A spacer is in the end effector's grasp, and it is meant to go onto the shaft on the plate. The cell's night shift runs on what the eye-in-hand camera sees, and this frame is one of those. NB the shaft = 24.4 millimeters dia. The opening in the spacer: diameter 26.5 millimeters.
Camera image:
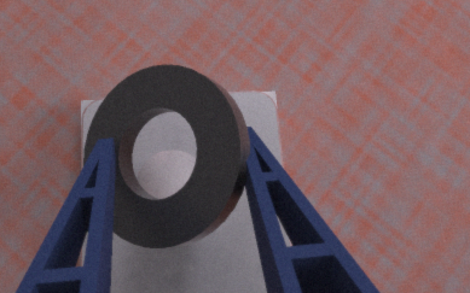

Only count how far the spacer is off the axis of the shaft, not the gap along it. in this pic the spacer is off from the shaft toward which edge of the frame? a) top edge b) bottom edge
a
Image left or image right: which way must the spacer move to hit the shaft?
Image right
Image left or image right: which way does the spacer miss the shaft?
Image left
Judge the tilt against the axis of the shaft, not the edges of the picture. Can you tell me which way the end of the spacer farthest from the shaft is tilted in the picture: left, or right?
Left
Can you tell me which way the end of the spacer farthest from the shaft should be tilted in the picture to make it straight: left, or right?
Right
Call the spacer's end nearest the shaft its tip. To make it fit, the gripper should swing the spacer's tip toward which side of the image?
Left
